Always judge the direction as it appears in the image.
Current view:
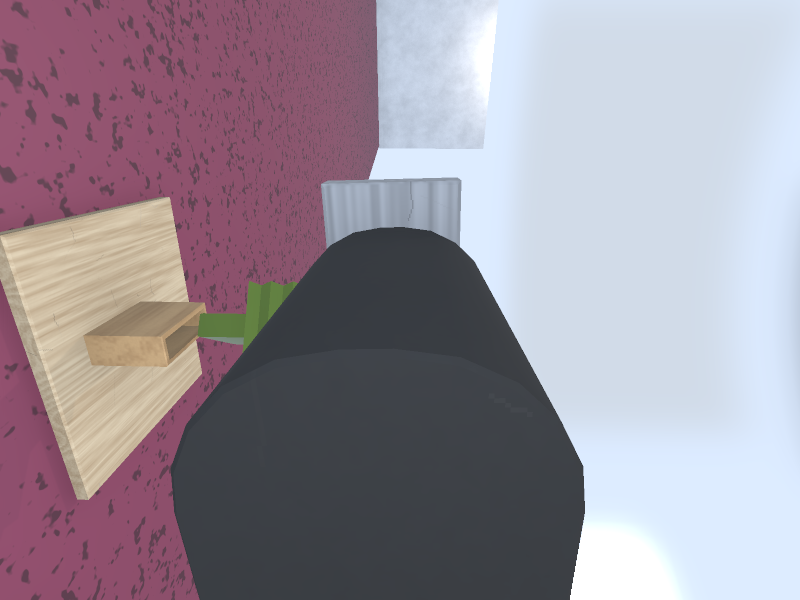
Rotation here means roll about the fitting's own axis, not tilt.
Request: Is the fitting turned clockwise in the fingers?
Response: Yes
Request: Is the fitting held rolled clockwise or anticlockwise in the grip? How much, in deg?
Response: Clockwise, 31.7°
